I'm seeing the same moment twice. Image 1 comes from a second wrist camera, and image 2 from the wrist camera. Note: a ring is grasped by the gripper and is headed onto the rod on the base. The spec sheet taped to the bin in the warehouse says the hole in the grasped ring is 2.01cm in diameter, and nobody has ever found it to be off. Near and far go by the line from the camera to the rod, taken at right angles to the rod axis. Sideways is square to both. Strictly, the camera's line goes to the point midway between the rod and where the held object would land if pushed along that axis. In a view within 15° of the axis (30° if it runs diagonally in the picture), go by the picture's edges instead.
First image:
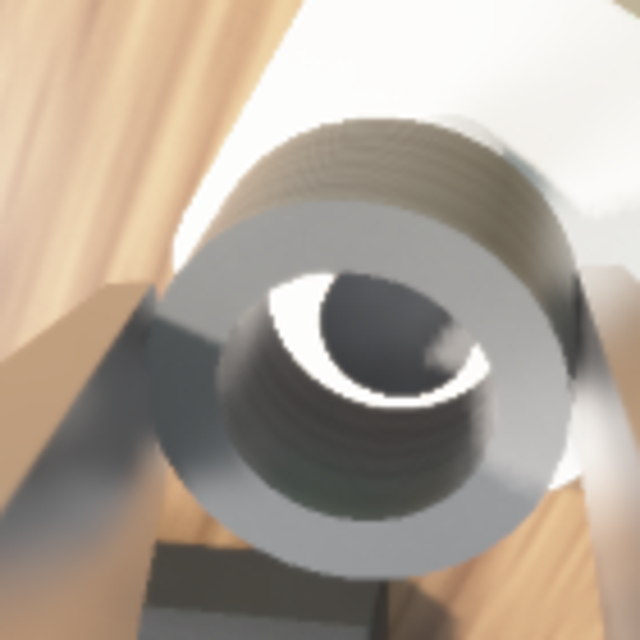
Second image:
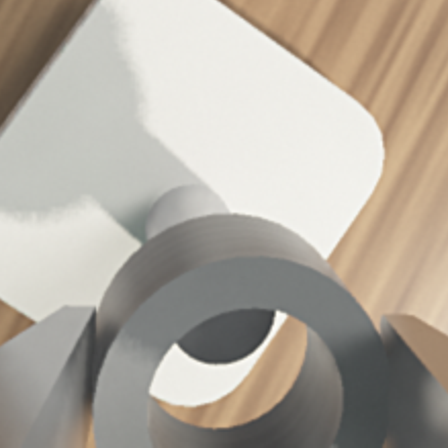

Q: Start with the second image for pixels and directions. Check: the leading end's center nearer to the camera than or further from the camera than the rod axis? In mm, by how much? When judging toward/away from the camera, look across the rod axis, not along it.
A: further, 3.1 mm
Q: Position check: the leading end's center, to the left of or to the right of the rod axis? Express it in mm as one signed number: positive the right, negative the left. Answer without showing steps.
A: -1.3
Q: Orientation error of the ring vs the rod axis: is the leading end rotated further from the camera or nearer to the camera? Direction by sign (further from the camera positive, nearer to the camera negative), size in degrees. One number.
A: 0
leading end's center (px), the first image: (391, 298)
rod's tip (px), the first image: (396, 328)
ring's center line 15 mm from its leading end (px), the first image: (360, 386)
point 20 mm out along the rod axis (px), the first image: (355, 450)
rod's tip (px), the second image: (222, 310)
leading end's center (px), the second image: (222, 342)
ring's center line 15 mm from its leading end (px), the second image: (242, 396)
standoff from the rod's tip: 1.3 mm
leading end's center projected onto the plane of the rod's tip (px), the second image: (221, 338)
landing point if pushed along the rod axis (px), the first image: (393, 291)
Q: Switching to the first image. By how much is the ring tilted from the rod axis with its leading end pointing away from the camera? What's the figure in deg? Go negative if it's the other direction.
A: 0
